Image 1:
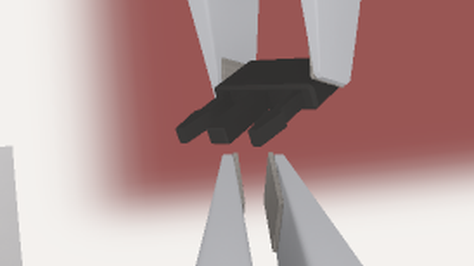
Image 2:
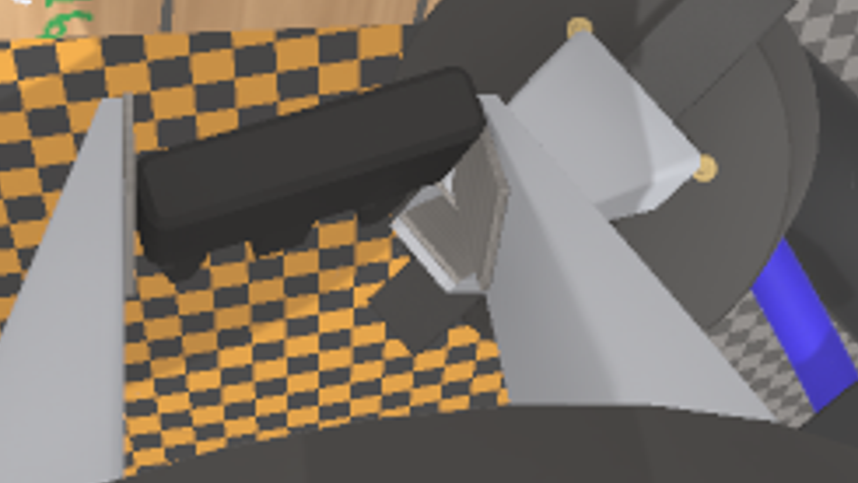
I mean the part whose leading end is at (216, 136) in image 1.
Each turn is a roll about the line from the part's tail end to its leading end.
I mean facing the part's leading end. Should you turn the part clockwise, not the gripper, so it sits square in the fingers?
no

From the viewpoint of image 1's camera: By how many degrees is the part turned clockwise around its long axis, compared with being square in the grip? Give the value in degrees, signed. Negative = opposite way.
16

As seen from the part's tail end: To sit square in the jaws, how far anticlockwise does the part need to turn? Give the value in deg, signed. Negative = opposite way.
-16

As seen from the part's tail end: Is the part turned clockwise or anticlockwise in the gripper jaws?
anticlockwise

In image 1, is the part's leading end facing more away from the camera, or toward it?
toward
